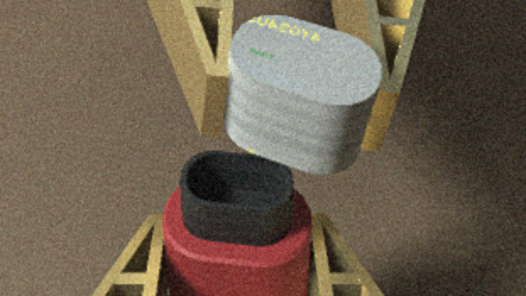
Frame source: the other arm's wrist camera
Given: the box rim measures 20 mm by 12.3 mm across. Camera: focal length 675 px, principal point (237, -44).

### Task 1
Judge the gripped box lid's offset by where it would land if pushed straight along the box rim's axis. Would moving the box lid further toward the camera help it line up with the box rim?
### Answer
Yes
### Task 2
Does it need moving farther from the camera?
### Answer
No.
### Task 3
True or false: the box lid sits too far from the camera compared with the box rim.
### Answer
True
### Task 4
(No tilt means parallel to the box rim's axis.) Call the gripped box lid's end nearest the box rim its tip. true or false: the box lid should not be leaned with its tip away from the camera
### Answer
true
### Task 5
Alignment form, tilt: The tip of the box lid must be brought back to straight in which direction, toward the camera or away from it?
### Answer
The tip must be brought back 7° toward the camera.
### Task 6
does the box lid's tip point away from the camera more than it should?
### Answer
yes
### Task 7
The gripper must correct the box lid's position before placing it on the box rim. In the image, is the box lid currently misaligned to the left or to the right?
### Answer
To the right
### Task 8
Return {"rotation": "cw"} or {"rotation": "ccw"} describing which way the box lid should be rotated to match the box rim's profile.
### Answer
{"rotation": "ccw"}
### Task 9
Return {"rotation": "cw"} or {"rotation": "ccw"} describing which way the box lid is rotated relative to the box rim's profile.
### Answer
{"rotation": "cw"}
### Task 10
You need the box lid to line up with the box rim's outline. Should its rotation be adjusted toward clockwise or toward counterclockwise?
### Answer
It should be adjusted toward counterclockwise.
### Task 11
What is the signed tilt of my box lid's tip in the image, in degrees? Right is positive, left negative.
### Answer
-5°
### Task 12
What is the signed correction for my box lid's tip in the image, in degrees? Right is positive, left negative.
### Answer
5°
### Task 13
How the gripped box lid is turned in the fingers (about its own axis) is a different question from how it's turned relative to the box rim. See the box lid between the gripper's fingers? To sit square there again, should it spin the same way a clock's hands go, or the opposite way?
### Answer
It should spin the opposite way to a clock's hands, by 19°.
